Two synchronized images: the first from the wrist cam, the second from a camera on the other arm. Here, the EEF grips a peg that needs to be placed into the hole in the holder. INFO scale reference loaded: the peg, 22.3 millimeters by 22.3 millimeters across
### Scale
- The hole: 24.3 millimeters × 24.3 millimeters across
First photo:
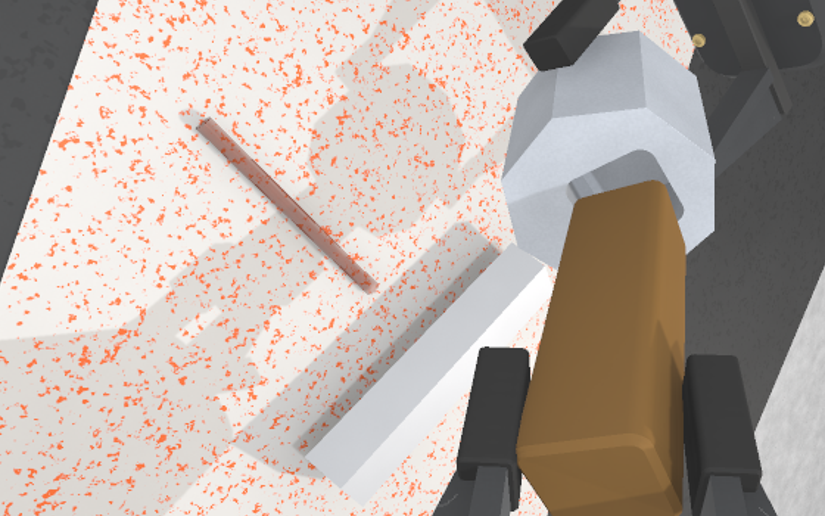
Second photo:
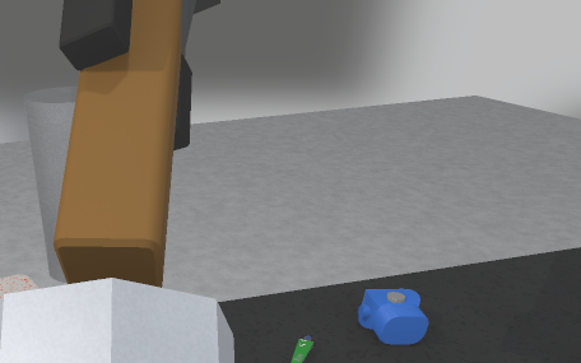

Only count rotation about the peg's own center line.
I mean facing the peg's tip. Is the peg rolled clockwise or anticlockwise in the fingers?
clockwise

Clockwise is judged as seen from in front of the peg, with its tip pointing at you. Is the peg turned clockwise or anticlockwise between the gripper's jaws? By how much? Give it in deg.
clockwise, 22 deg
